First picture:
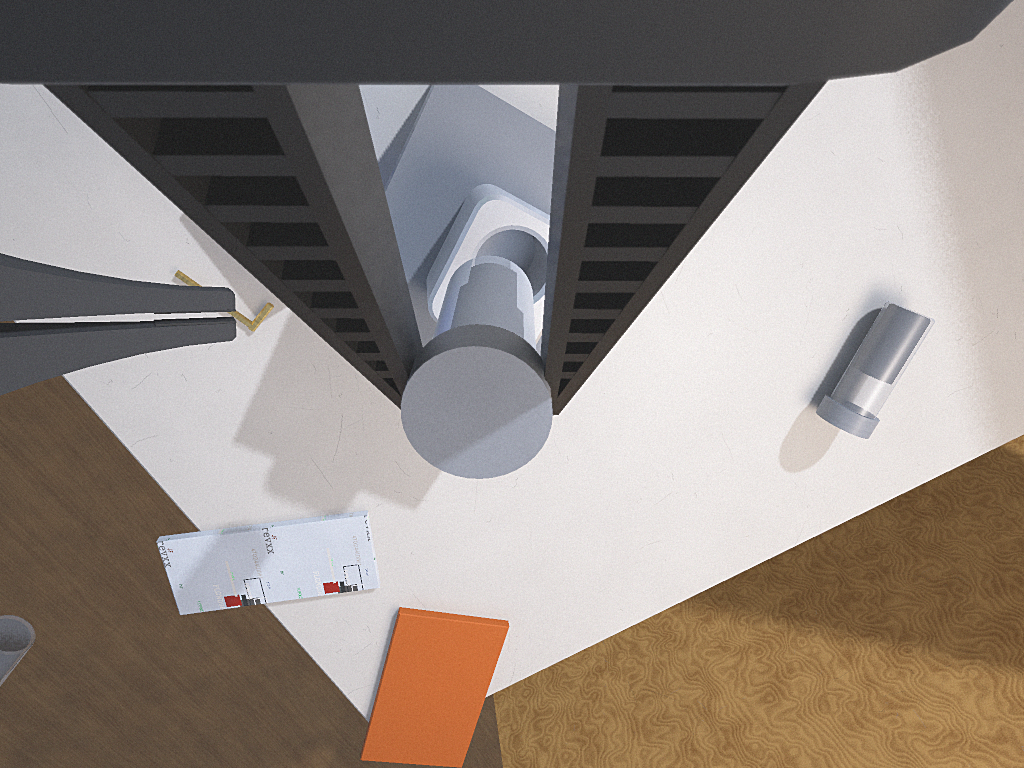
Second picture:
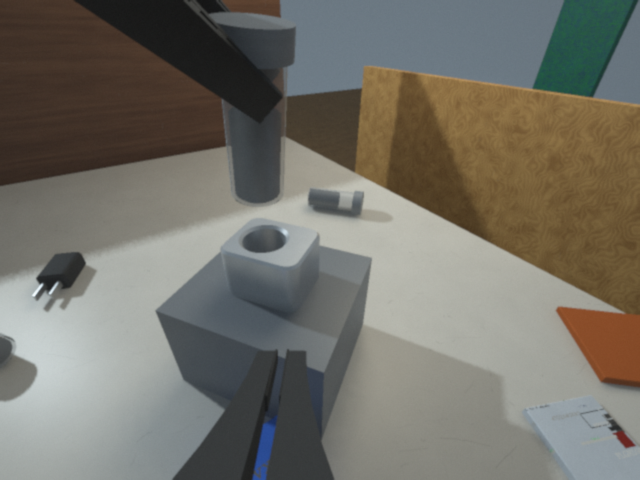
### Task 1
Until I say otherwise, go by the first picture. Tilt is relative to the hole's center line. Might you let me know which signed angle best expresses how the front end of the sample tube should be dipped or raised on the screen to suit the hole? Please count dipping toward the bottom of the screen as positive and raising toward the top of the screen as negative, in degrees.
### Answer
+4°
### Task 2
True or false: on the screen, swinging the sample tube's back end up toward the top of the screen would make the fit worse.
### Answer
False
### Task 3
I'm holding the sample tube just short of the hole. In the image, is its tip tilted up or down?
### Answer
Up
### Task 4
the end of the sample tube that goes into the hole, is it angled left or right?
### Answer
right
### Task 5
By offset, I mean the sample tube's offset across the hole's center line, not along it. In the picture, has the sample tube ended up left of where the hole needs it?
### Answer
Yes
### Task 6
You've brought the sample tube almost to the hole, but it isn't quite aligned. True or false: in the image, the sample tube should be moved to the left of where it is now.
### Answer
False
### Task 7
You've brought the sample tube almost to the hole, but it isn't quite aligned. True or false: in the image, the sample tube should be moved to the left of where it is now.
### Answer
False
